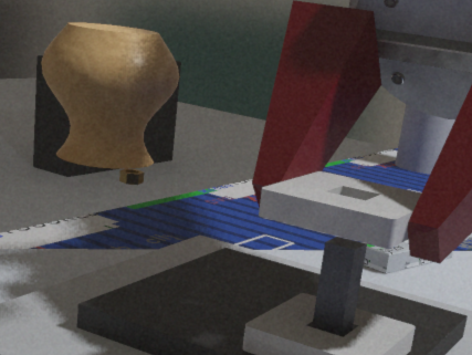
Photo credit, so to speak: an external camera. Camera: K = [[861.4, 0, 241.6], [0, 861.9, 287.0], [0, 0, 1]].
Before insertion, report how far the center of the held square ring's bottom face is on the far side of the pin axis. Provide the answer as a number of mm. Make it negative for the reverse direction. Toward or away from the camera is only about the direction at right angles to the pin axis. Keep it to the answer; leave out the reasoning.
-1
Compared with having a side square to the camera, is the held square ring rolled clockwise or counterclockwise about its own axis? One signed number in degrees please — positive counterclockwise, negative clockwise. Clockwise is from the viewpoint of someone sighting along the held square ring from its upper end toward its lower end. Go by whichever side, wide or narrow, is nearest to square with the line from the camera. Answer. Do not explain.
-21
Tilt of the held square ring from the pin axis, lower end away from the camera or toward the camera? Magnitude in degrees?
0°
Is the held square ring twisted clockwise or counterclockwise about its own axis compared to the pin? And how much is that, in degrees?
0°
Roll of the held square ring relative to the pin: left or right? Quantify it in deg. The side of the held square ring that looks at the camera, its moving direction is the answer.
0°
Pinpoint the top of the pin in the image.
(346, 242)
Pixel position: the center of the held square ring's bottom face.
(349, 220)
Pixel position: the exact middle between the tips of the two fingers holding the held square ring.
(341, 225)
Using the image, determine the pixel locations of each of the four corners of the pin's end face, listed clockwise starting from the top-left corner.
(325, 242), (338, 236), (367, 243), (354, 249)
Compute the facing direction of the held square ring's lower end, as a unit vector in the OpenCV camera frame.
[-0.11, 0.94, 0.33]
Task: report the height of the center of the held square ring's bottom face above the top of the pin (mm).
7 mm
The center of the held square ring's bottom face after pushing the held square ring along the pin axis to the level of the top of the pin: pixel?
(345, 243)
